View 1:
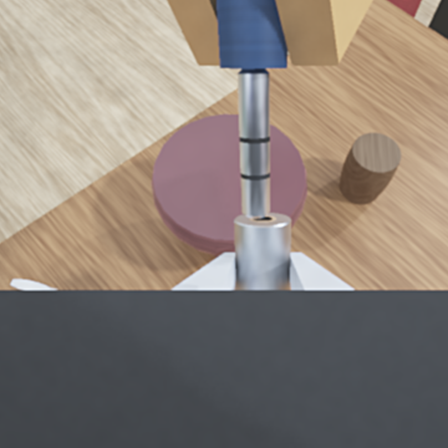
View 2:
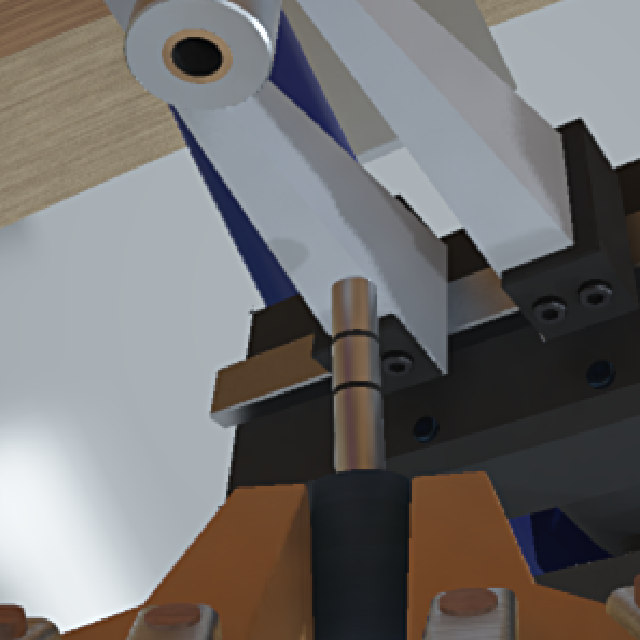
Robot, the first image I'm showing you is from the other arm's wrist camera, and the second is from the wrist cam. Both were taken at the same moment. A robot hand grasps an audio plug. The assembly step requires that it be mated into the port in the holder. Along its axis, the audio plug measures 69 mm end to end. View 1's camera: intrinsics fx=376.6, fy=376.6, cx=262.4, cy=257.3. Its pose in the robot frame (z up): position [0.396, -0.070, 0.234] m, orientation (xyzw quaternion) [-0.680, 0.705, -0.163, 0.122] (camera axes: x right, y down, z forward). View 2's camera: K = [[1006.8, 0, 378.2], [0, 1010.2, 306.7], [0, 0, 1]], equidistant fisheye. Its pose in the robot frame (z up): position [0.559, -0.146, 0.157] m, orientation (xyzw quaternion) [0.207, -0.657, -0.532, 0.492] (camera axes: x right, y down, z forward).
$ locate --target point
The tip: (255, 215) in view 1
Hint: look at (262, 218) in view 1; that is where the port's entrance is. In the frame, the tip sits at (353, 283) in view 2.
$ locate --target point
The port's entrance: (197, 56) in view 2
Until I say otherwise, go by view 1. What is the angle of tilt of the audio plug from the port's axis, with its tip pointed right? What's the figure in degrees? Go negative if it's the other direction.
0
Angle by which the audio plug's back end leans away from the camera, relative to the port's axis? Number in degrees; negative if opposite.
-7
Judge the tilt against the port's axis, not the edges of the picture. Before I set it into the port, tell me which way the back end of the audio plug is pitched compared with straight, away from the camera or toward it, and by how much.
Toward the camera by 7°
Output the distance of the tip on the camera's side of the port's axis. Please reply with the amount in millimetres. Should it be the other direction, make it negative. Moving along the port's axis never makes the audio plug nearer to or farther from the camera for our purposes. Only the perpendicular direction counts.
37
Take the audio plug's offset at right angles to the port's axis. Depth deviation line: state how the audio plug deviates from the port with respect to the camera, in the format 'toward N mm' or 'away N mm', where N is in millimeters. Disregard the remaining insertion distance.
toward 37 mm
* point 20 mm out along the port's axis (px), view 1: (262, 156)
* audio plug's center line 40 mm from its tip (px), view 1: (252, 5)
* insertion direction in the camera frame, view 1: [0.00, 0.94, 0.35]
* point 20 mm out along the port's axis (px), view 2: (171, 171)
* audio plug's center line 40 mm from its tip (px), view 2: (364, 563)
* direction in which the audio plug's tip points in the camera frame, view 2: [-0.05, -0.86, 0.50]
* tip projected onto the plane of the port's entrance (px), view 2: (355, 227)
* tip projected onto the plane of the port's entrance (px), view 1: (256, 257)
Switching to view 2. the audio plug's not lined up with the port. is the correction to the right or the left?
to the left
